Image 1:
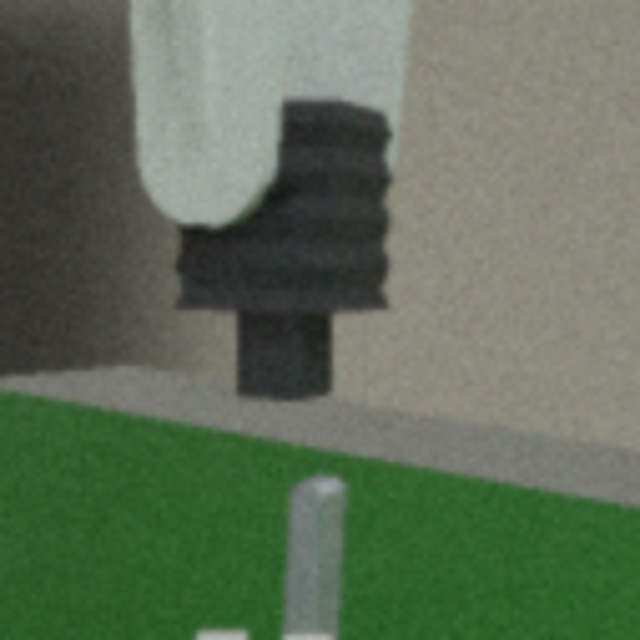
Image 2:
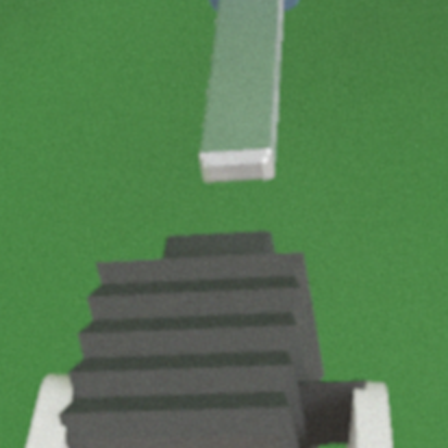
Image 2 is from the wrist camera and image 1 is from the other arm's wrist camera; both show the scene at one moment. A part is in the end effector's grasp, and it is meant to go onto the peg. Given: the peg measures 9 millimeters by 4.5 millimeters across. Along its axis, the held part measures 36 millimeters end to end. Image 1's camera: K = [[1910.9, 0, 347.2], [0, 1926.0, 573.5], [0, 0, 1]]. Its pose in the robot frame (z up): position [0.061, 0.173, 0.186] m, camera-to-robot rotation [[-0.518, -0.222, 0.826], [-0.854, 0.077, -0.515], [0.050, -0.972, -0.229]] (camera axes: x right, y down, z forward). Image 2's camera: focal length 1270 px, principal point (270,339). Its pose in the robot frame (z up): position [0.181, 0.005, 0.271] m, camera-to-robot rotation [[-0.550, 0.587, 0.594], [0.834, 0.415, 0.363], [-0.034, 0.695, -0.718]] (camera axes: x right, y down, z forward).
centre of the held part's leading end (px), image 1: (285,396)
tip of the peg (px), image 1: (318,480)
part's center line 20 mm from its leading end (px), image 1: (286,235)
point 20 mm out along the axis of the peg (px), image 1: (325,320)
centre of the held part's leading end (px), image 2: (224,256)
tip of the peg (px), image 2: (236,171)
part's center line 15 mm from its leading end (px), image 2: (210,347)
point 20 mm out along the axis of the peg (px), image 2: (227,276)
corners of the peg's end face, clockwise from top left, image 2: (203,162), (266,158), (268,180), (207,183)
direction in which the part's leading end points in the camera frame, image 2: [0.08, -0.74, 0.67]
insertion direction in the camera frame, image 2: [0.03, -0.70, 0.72]
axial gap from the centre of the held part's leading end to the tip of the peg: 9.9 mm
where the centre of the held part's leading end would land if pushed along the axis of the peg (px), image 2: (228,207)
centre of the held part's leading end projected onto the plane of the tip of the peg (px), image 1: (282,473)
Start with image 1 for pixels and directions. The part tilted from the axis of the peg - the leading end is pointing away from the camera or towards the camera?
towards
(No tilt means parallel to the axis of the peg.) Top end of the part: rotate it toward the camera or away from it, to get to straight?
Toward
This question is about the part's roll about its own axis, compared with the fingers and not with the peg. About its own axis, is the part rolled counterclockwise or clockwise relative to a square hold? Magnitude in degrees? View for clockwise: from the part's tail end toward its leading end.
9 degrees counterclockwise
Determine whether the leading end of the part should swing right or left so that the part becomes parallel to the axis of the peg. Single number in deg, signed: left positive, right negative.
2
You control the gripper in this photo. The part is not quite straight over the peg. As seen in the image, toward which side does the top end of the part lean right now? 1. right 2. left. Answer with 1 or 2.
2
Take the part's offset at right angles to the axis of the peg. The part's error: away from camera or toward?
Away from the camera.
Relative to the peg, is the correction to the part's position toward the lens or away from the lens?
Toward the lens
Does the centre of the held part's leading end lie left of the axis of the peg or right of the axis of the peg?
left
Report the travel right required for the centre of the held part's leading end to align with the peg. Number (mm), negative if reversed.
4.6
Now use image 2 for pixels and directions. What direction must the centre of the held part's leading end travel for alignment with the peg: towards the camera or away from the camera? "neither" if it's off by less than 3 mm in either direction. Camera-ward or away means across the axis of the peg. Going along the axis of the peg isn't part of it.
towards
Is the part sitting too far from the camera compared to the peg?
Yes
